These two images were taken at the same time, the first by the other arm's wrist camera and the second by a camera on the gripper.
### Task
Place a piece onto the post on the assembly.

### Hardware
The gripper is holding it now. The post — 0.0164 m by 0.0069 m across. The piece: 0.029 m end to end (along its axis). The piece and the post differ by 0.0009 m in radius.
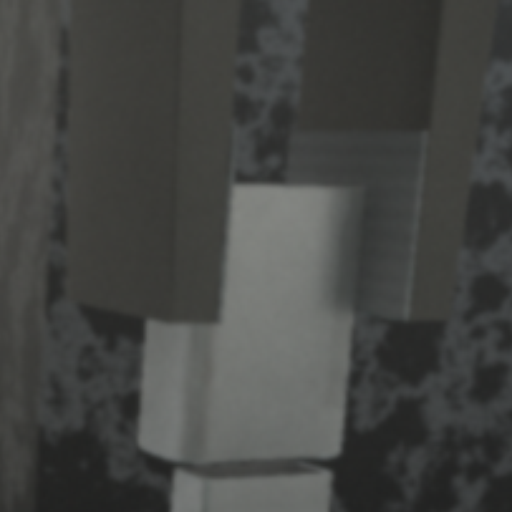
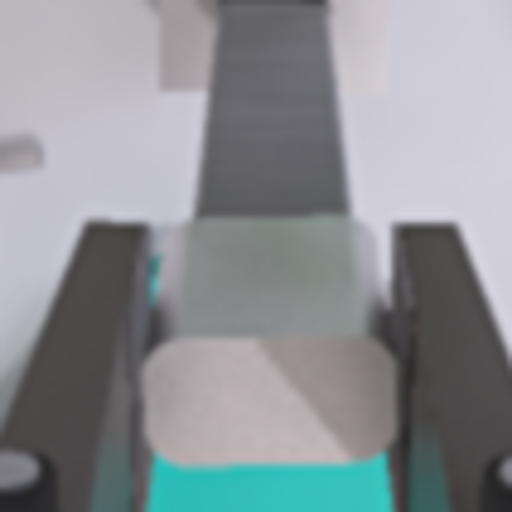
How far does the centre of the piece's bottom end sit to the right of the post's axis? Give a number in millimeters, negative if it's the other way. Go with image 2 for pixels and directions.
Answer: -0.2
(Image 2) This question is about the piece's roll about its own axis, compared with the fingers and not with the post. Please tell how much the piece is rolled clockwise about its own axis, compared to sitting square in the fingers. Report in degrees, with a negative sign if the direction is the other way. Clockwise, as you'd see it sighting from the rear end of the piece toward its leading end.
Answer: -2
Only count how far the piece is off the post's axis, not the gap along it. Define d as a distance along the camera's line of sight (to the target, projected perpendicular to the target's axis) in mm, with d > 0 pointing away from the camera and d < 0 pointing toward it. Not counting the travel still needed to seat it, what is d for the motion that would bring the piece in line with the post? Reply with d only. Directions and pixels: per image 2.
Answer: 2.9
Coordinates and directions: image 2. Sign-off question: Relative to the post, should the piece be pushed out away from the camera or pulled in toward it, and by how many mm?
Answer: Out away from the camera, 2.9 mm
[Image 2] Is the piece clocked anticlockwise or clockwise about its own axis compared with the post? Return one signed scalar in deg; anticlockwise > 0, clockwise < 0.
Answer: 2
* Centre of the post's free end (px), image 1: x=253, y=470
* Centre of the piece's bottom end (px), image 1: x=238, y=450
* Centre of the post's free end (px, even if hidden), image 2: x=272, y=291
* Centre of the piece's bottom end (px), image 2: x=271, y=271
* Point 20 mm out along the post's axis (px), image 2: x=272, y=376
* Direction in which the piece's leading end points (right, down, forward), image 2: [0.00, -0.36, 0.93]
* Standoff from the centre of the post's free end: 1.7 mm
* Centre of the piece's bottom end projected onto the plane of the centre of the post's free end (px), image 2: x=271, y=265
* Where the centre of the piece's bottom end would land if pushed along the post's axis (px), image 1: x=237, y=465
